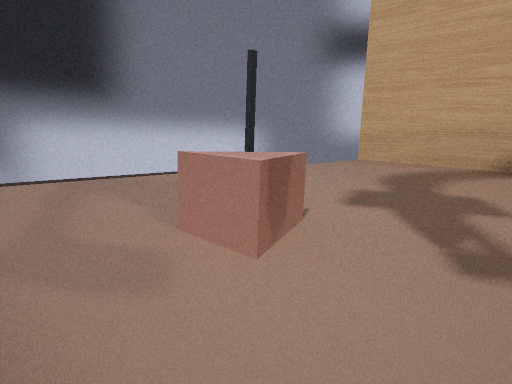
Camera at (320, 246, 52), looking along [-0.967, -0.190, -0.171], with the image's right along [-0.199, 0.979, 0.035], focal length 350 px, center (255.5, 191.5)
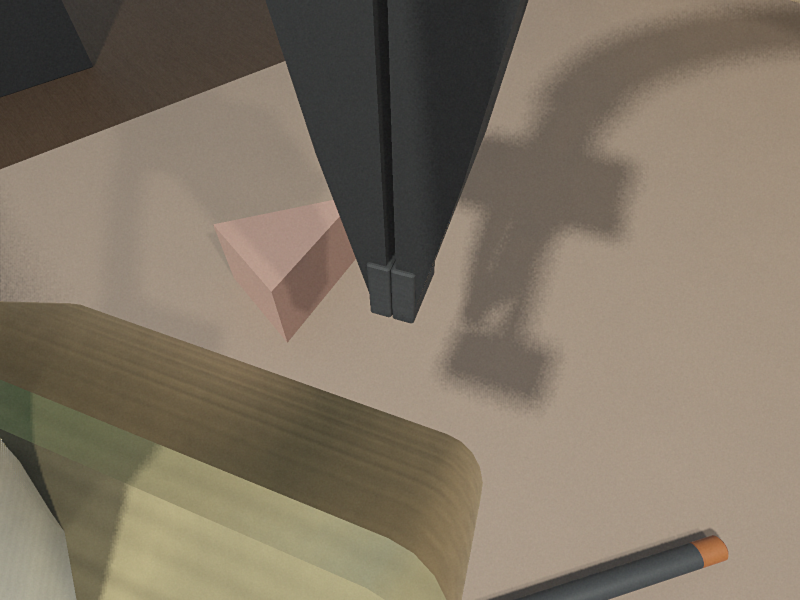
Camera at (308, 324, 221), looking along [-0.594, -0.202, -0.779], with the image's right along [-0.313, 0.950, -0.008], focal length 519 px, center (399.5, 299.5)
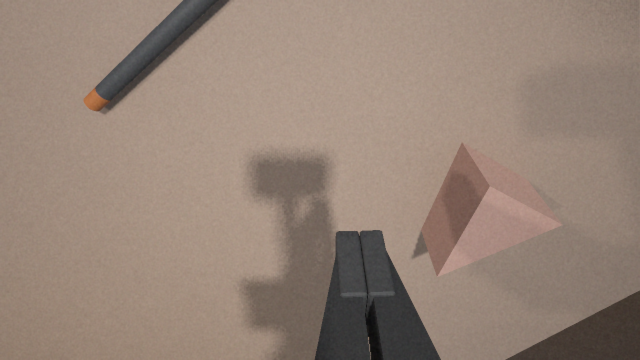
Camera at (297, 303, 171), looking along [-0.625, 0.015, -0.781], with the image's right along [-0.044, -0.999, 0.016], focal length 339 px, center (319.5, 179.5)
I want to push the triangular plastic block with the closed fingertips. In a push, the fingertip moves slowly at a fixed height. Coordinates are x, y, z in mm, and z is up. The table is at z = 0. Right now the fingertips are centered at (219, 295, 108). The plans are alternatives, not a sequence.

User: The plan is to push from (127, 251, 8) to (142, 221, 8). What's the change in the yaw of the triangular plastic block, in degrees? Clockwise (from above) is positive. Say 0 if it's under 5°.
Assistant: -9

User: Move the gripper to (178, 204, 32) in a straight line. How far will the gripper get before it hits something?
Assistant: About 110 mm

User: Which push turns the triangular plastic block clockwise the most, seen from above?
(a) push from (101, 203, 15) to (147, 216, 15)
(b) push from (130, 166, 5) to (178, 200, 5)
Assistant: (a)

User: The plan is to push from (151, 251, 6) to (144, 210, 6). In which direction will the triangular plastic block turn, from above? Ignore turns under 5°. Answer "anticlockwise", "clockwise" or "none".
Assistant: anticlockwise

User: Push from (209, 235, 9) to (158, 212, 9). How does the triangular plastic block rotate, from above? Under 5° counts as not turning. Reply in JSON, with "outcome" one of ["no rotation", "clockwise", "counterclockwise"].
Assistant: {"outcome": "clockwise"}

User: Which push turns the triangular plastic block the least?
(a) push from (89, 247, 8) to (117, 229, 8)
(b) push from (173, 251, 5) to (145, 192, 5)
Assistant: (a)

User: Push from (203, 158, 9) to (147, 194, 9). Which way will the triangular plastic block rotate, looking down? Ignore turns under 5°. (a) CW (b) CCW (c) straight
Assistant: a

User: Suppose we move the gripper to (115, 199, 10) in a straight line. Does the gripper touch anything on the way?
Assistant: Yes

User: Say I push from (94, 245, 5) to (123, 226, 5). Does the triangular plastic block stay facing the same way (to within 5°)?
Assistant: Yes

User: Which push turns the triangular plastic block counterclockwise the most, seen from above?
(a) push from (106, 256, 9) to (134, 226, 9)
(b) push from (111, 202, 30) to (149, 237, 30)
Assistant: (a)
